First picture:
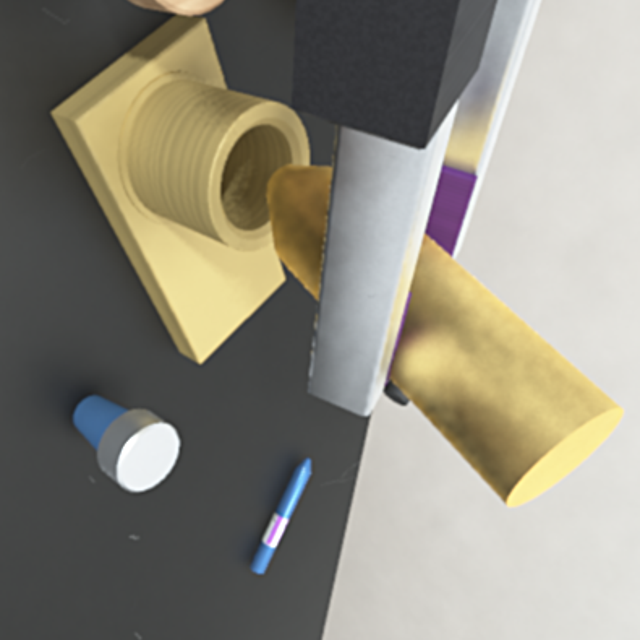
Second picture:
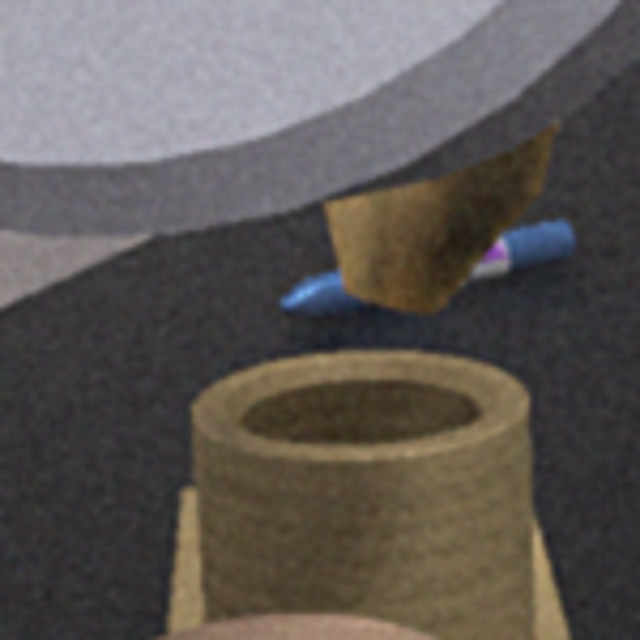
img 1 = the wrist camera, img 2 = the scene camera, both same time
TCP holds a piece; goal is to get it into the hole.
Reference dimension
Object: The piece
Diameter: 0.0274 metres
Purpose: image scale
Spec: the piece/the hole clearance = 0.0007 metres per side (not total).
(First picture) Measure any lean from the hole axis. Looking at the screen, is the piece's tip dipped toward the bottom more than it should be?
No

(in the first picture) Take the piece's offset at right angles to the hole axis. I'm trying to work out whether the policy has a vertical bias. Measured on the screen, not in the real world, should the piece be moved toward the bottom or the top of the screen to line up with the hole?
Bottom

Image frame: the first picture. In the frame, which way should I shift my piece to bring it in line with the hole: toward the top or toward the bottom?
bottom

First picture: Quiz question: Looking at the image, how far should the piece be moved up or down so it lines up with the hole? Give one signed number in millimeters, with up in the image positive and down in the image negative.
-1.0 mm

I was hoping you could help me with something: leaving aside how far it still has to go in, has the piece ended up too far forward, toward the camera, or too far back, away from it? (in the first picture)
forward

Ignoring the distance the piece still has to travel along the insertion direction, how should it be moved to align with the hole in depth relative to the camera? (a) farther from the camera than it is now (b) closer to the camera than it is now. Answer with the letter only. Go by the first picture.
a

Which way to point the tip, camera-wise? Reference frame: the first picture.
Toward the camera.
